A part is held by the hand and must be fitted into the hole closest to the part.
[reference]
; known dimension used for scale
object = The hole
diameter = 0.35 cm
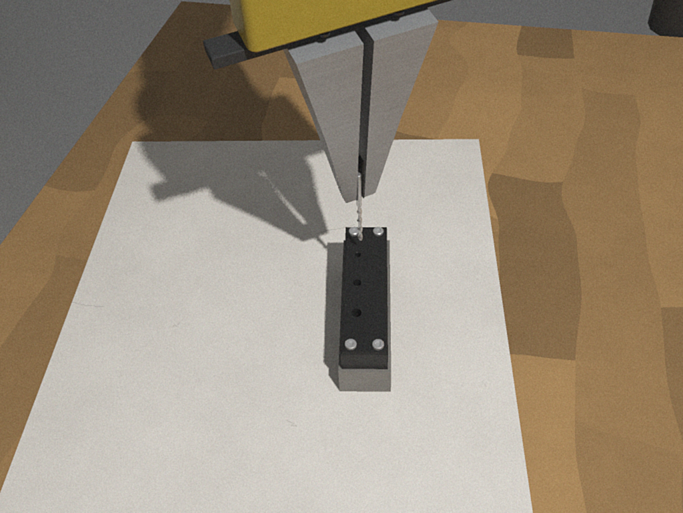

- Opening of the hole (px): (357, 254)
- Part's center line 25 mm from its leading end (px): (359, 212)
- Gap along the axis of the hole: 11.4 mm
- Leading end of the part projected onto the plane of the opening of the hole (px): (360, 251)
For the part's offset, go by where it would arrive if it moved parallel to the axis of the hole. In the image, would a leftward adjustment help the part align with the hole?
Yes
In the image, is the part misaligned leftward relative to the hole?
No
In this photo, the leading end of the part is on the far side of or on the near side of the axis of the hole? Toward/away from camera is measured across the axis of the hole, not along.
Far side
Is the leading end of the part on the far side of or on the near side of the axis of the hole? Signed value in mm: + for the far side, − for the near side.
2.4
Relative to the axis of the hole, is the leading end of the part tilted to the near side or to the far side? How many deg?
Far side, 4 degrees
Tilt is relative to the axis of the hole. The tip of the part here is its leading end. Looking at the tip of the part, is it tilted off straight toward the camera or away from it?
Away
